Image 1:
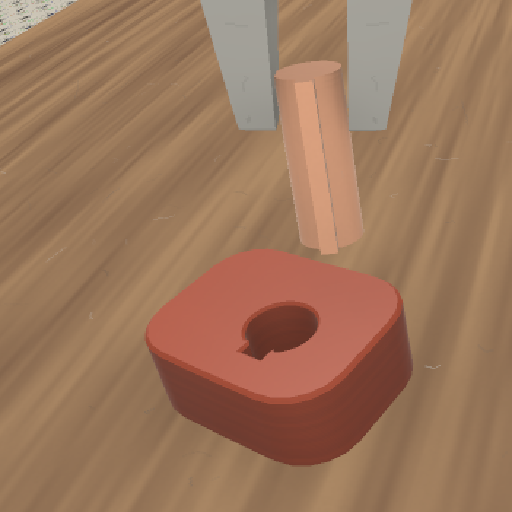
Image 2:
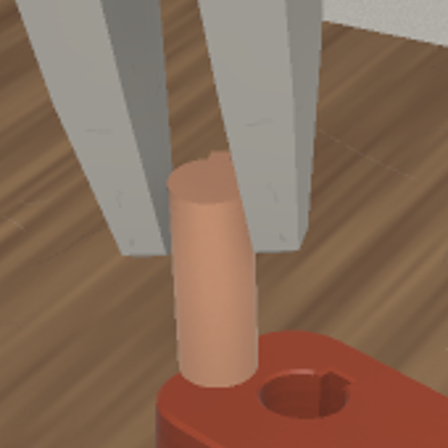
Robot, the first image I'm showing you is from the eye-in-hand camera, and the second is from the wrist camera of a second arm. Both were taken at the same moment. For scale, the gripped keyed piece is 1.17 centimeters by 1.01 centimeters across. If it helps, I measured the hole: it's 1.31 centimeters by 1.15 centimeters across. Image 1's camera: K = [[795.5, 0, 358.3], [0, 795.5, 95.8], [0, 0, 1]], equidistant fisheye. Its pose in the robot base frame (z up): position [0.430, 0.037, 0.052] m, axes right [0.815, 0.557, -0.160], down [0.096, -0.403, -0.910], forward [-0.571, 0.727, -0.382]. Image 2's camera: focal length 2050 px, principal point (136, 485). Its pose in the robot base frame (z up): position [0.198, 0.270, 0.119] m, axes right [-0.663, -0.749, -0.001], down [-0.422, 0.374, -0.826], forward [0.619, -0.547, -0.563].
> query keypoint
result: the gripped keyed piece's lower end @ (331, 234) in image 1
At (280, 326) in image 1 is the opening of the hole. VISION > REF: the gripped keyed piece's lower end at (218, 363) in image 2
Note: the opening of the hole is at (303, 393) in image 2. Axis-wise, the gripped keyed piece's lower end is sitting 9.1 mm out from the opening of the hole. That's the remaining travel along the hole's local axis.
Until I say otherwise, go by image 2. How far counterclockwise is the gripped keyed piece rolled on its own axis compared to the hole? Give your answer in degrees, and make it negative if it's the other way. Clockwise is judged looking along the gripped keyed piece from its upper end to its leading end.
34
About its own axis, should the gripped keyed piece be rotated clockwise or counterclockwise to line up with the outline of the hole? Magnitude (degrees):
clockwise, 34°
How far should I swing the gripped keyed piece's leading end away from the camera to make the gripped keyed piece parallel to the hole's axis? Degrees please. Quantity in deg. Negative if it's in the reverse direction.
-6
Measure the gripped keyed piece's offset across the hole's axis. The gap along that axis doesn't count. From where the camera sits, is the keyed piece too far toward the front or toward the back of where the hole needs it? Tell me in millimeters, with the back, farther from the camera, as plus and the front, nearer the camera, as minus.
-8 mm
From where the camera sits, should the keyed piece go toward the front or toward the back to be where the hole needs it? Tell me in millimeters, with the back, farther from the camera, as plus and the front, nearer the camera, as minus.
+8 mm
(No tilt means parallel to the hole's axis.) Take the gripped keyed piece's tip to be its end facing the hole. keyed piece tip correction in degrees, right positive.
-3
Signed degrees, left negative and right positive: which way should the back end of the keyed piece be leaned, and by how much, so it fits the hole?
+3°
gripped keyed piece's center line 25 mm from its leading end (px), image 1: (309, 81)
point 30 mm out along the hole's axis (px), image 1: (234, 154)
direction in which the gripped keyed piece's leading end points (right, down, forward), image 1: [0.12, 0.95, 0.28]
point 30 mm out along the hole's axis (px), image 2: (314, 186)
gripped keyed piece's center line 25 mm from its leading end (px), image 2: (210, 194)
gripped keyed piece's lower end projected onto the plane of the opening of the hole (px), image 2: (217, 424)
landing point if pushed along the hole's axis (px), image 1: (341, 280)
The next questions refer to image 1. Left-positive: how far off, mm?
-11 mm
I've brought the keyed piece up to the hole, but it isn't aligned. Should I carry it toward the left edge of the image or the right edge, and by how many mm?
The left edge, 11 mm
